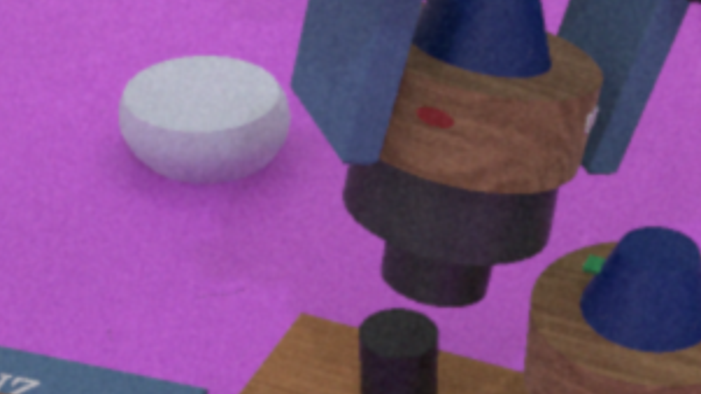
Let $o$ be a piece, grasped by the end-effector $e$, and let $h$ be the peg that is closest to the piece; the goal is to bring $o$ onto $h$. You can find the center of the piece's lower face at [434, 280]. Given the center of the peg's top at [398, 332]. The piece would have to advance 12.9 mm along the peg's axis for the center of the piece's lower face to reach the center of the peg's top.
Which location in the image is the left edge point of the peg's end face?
[358, 331]
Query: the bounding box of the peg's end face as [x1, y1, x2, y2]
[358, 307, 438, 358]
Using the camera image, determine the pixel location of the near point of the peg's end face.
[398, 358]
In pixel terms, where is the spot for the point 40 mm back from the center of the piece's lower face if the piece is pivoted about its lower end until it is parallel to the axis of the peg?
[438, 82]
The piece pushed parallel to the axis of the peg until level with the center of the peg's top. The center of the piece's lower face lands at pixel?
[432, 333]
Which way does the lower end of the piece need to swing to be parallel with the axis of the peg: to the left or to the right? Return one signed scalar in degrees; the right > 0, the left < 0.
9
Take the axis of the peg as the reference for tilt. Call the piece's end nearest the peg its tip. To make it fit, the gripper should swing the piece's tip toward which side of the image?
Right
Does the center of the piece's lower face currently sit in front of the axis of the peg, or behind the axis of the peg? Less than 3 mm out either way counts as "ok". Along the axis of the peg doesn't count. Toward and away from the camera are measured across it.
ok
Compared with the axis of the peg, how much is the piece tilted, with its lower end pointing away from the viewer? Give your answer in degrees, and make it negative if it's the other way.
-7
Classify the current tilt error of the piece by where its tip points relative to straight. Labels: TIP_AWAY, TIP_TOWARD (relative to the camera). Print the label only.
TIP_TOWARD
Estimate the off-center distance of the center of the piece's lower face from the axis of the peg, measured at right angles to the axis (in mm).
7 mm
